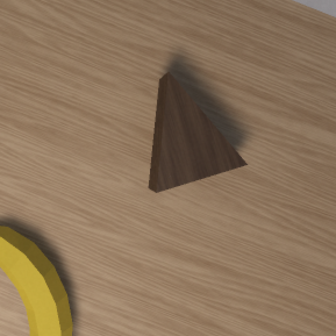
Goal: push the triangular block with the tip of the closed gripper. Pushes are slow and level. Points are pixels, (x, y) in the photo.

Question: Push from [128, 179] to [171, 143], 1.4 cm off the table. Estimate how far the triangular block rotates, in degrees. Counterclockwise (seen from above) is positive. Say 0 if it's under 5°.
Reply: 0
